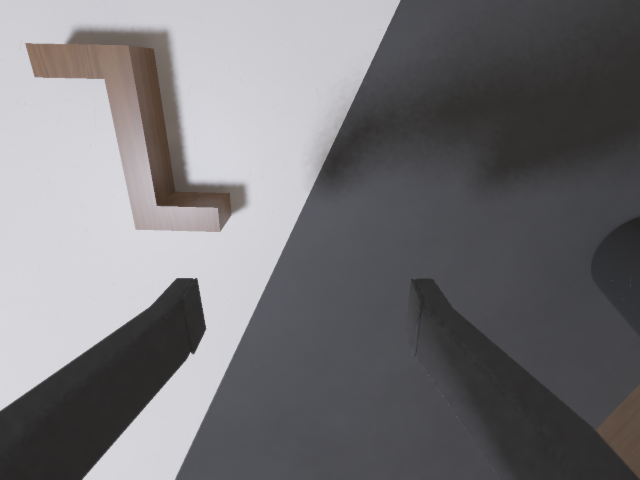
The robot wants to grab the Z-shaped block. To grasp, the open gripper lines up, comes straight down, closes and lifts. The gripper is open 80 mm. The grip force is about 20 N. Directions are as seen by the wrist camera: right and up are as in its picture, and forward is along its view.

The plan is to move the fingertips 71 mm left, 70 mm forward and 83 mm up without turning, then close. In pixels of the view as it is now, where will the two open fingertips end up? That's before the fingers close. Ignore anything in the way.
(119, 139) and (256, 138)

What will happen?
It's held firmly, and lifts cleanly.

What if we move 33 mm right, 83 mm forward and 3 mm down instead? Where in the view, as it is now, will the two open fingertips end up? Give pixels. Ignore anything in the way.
(299, 286) and (430, 286)

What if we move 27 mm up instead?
(202, 235) and (408, 235)

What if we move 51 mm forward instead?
(233, 287) and (384, 288)

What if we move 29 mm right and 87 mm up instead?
(276, 82) and (483, 80)
